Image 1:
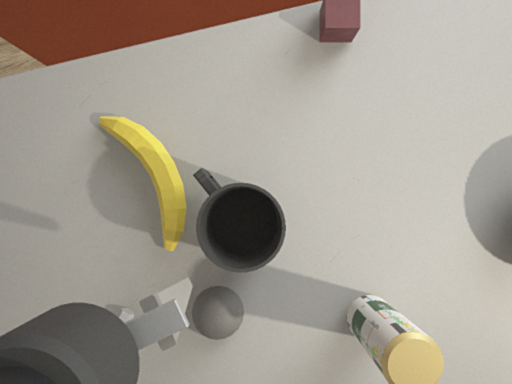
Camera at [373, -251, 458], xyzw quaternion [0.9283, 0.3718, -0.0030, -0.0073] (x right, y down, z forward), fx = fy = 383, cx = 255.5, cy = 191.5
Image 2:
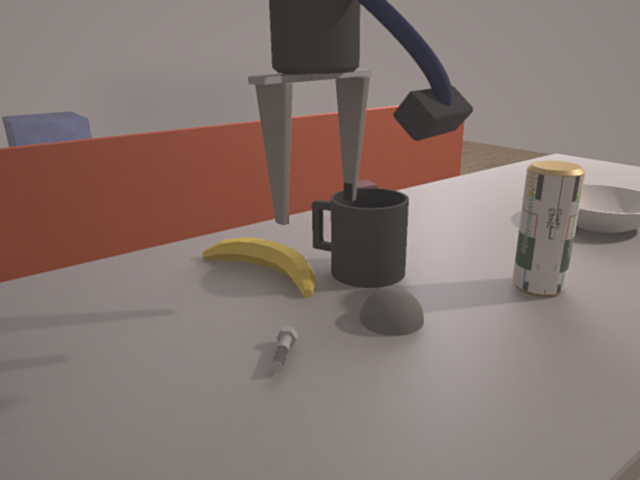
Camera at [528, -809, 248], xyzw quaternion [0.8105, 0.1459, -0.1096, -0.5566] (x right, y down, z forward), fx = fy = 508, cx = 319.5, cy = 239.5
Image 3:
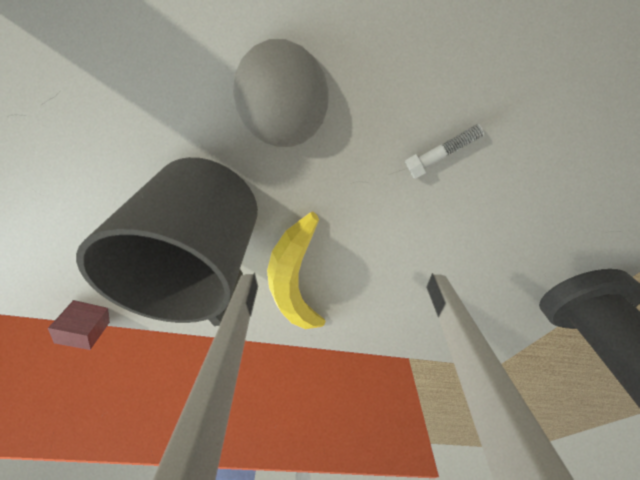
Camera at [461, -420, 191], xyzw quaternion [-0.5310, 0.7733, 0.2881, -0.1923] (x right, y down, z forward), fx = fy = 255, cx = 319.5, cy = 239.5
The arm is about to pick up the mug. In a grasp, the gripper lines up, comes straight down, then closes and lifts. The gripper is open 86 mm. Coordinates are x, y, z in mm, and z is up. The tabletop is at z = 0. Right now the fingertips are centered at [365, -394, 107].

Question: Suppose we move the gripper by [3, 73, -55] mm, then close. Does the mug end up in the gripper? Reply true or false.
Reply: true
